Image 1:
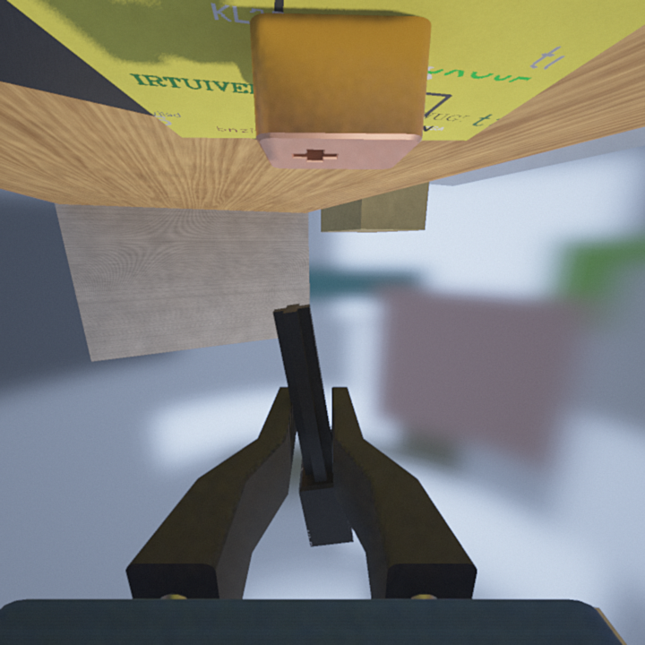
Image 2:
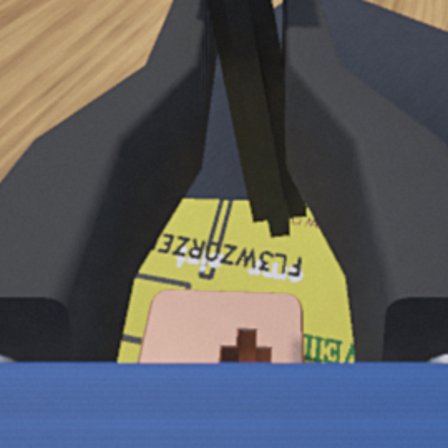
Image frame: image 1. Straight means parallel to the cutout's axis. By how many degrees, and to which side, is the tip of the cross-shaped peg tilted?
9° to the left

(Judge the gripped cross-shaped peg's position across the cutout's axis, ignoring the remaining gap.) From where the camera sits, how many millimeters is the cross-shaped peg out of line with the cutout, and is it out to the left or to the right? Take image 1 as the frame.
7.3 mm, to the left

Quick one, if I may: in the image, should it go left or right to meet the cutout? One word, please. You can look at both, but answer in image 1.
right

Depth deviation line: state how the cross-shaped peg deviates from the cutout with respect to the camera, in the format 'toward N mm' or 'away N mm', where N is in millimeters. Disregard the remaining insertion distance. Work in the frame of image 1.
away 1.6 mm

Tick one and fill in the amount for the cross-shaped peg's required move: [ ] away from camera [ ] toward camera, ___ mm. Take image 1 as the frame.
Toward camera, 1.6 mm

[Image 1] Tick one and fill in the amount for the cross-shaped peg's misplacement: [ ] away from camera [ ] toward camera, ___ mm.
Away from camera, 1.6 mm
